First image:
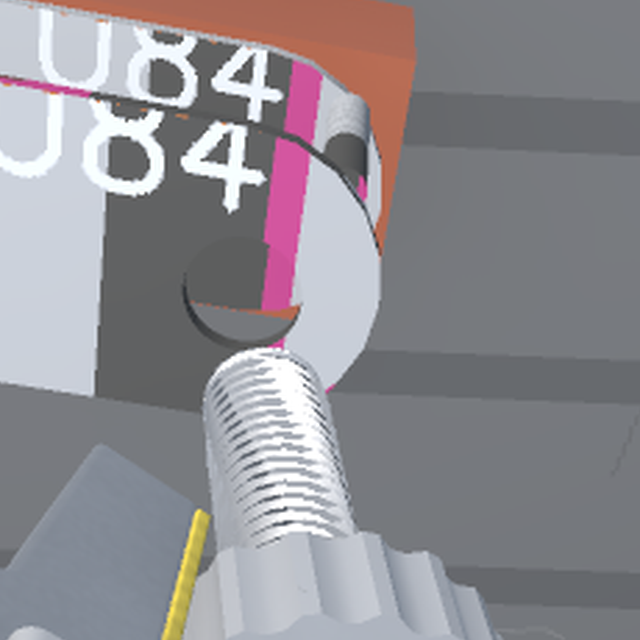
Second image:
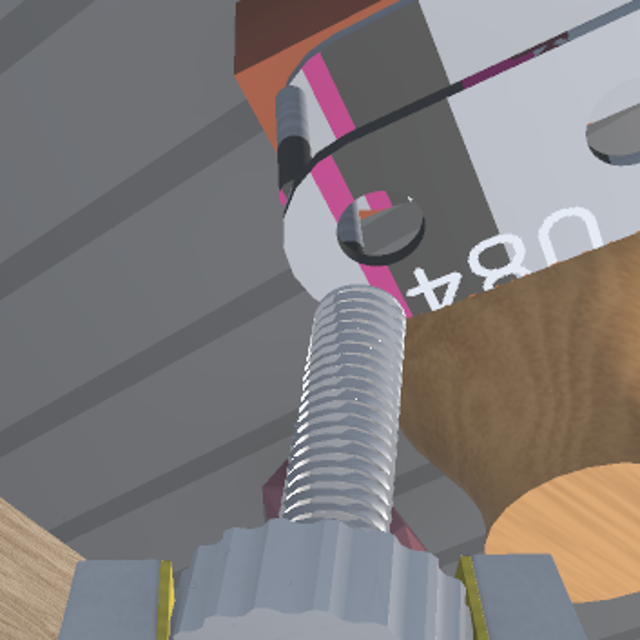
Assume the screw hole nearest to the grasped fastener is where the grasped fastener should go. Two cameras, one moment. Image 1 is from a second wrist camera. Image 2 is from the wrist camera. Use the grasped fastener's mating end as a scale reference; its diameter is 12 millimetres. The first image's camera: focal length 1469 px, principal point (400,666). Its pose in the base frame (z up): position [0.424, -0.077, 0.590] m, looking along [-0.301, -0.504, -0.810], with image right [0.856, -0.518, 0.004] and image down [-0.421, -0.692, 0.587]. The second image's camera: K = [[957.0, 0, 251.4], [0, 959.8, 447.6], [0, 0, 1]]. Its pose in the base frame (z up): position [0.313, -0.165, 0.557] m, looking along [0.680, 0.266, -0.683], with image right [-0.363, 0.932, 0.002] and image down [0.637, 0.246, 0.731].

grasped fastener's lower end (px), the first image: (264,400)
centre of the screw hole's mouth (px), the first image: (242,295)
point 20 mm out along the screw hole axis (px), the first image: (224,376)
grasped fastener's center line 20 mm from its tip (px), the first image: (283,516)
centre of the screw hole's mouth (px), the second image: (380,229)
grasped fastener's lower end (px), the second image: (360,318)
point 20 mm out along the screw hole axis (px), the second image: (395,320)
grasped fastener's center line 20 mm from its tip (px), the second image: (345,433)
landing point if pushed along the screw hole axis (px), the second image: (349,229)
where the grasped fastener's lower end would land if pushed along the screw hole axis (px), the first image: (277,319)
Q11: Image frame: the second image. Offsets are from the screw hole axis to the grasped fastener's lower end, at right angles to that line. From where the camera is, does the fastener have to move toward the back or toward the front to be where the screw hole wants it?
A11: back
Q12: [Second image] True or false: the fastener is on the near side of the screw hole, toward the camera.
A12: True
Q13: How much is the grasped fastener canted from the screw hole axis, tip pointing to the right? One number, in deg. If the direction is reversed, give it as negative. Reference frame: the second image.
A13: 9
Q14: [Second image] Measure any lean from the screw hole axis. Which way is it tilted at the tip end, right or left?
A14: right
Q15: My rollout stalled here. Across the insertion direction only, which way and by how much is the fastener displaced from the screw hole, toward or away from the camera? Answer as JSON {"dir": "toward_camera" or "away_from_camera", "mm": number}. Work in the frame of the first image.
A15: {"dir": "away_from_camera", "mm": 1.8}
